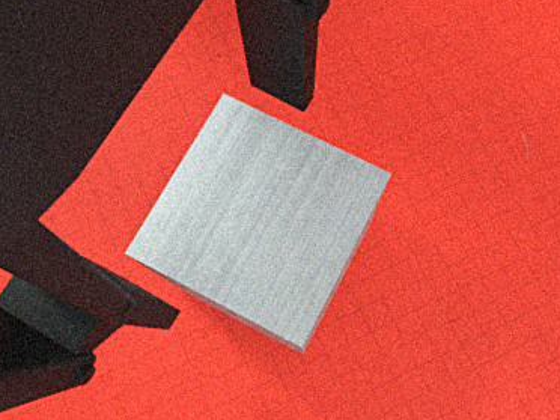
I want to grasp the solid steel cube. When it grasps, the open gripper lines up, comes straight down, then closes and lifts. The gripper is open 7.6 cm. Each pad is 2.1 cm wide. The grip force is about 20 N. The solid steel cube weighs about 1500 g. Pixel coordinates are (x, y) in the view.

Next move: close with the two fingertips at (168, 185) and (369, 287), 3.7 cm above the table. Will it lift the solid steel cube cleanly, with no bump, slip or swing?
Yes
